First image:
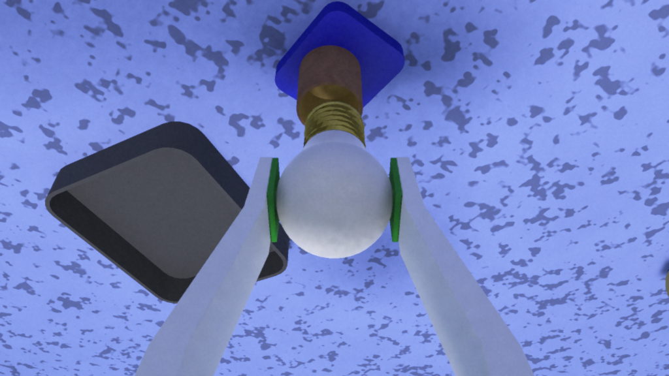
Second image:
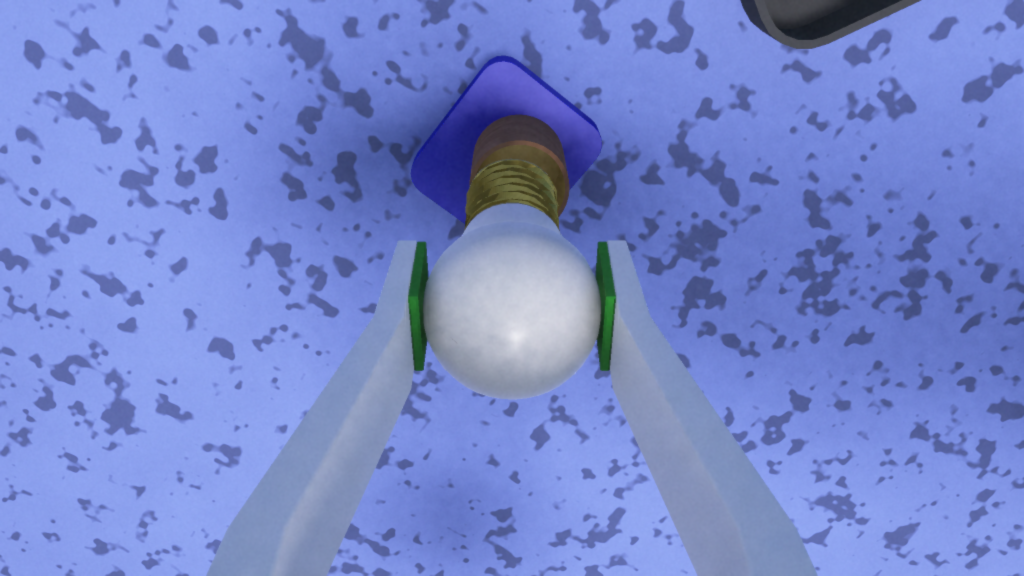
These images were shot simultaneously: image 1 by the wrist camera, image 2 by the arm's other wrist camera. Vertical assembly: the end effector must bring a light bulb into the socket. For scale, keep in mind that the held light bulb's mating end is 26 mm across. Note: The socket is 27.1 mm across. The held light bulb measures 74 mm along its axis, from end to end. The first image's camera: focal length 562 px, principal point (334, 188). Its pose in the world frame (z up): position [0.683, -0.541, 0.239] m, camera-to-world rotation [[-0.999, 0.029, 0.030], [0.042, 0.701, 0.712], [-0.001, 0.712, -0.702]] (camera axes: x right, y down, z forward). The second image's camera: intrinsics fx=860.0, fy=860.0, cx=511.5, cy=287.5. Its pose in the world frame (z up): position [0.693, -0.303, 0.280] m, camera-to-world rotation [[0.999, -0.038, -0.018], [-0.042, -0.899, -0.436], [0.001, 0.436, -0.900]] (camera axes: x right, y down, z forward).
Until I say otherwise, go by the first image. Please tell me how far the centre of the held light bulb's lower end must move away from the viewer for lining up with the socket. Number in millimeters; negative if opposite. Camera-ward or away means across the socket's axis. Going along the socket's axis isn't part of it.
-1.2

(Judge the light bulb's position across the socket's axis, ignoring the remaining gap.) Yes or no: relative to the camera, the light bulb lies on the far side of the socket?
Yes

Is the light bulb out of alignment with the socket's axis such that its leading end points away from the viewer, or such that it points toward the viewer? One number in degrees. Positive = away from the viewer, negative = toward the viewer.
9.8

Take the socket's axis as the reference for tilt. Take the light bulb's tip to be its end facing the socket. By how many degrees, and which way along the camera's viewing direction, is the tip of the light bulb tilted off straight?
9.8° away from the camera
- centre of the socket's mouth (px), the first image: (329, 109)
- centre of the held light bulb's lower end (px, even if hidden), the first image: (334, 126)
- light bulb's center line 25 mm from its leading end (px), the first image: (334, 157)
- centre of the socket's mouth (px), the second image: (519, 189)
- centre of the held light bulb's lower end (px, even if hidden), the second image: (511, 197)
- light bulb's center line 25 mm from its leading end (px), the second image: (511, 244)
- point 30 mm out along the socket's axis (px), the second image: (520, 227)
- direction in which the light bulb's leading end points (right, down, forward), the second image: [0.00, -0.58, 0.81]
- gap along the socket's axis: 10.1 mm
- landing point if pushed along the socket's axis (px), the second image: (511, 185)
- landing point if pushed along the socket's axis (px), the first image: (334, 111)

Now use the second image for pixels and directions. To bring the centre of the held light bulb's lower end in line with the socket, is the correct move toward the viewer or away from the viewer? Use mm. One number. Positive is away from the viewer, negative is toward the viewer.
1.2

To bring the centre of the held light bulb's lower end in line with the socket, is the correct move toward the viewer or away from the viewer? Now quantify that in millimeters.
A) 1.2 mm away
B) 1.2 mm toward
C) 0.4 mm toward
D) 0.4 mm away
A

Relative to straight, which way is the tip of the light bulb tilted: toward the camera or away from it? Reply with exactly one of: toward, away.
toward

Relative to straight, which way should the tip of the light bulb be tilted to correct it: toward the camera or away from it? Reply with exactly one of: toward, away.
away
